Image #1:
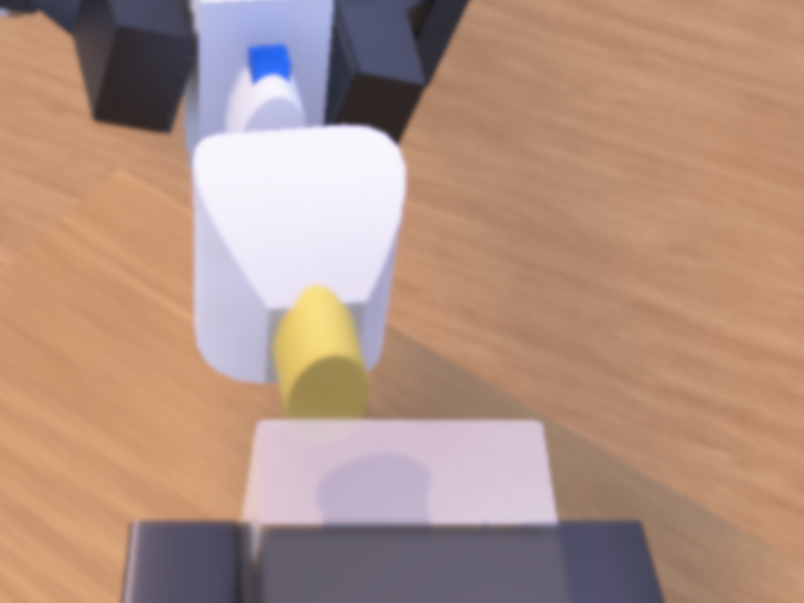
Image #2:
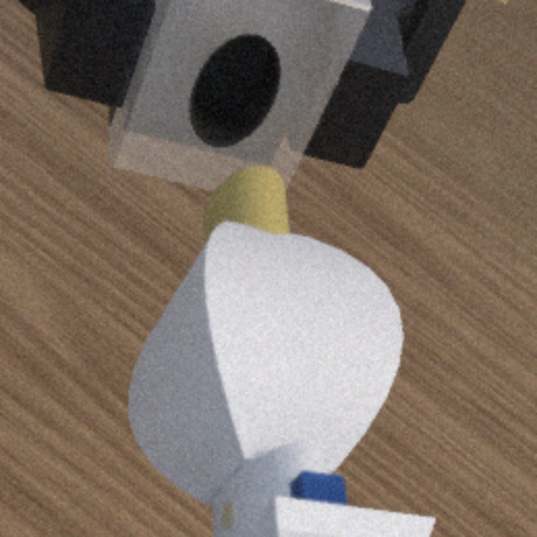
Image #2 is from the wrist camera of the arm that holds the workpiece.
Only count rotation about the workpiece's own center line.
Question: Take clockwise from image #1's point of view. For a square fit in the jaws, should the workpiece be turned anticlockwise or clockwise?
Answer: Clockwise
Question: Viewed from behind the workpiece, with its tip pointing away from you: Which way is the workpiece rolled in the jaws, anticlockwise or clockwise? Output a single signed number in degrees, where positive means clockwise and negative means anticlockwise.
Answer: 17
